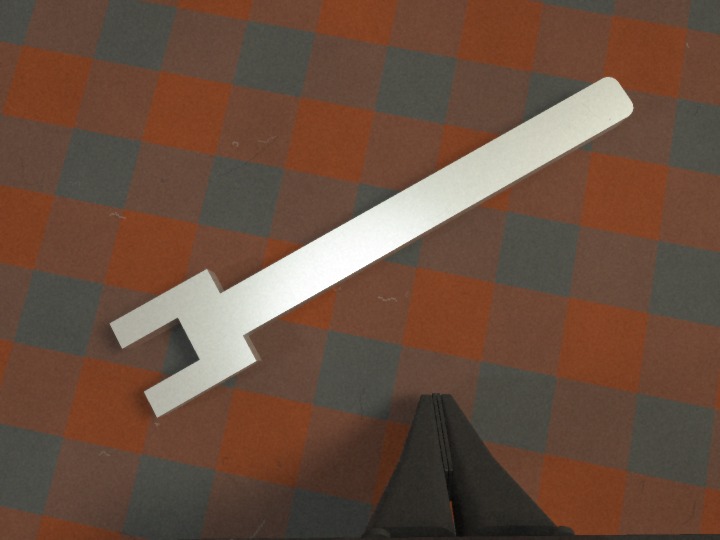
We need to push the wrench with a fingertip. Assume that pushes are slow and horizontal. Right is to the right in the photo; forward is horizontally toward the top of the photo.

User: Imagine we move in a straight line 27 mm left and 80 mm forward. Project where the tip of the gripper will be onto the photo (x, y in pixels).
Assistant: [339, 132]

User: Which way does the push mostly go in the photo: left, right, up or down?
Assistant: up

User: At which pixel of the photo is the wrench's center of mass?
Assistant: [362, 242]

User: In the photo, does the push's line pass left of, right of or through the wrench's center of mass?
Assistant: Right of it

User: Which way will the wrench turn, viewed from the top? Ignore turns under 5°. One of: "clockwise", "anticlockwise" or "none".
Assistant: anticlockwise

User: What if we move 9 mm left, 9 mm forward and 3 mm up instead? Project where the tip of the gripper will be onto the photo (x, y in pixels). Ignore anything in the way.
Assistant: [403, 374]
